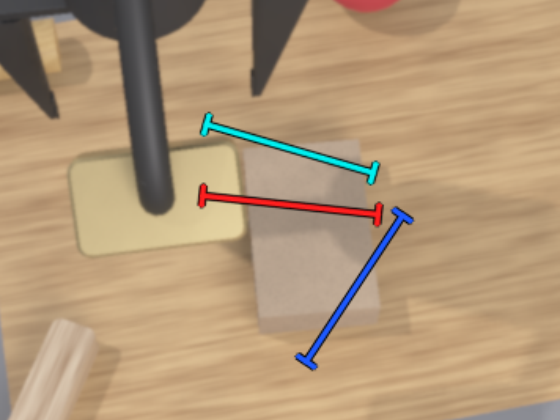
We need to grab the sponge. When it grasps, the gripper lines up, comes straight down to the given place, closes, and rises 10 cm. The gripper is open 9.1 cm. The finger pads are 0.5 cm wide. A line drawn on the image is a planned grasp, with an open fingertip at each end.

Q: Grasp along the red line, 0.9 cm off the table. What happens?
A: It's held firmly, and lifts cleanly.
